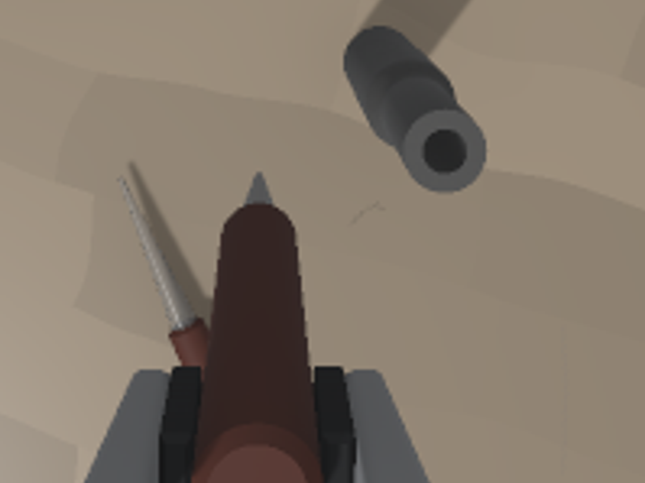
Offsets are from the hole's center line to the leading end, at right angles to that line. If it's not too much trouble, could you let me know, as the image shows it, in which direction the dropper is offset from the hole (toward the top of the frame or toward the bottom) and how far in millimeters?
Toward the bottom of the frame, 2 mm
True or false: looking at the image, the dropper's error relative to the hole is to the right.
False
